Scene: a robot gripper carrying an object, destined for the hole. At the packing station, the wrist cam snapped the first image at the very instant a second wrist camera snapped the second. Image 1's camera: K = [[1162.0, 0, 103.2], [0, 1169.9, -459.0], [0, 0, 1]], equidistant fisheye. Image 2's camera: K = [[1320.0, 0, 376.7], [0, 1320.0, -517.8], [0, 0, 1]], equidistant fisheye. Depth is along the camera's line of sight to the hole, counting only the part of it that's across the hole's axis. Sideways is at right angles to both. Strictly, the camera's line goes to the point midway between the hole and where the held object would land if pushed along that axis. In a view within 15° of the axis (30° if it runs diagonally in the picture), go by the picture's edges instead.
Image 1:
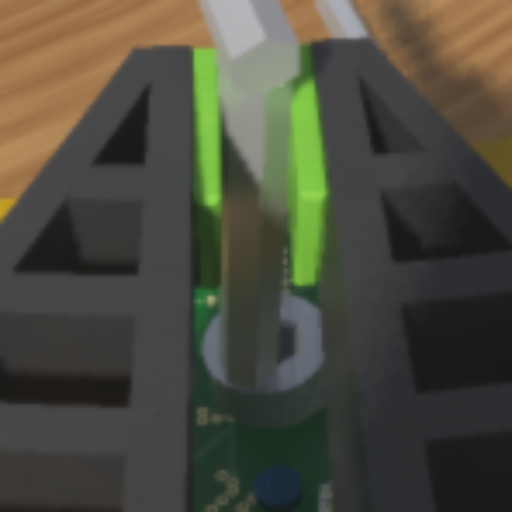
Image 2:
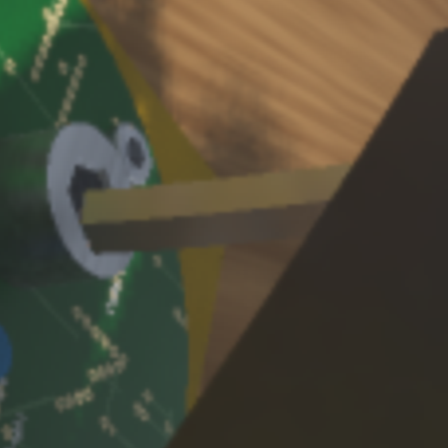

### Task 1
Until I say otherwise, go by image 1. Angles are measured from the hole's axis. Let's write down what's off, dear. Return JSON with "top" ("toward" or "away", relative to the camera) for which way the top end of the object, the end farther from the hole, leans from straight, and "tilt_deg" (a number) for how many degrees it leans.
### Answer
{"top": "toward", "tilt_deg": 2}

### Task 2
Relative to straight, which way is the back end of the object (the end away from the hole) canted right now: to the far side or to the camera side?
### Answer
Camera side

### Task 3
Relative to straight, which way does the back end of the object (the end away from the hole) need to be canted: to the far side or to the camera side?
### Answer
Far side

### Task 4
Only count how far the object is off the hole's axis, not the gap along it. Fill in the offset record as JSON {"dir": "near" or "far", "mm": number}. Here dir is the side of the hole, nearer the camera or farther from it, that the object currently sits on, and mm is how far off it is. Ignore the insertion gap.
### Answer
{"dir": "near", "mm": 4.2}

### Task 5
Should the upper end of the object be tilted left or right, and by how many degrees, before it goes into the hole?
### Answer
Left, 7 degrees

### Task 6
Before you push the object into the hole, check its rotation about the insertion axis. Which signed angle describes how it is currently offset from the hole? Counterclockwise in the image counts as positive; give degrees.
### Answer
+13°

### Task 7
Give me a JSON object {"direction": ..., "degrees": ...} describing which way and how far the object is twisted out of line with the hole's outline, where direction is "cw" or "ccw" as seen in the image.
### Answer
{"direction": "ccw", "degrees": 13}

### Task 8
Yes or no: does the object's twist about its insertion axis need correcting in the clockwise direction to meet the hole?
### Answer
Yes

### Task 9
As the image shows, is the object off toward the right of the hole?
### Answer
No

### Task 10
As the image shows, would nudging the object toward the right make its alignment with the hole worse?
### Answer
No
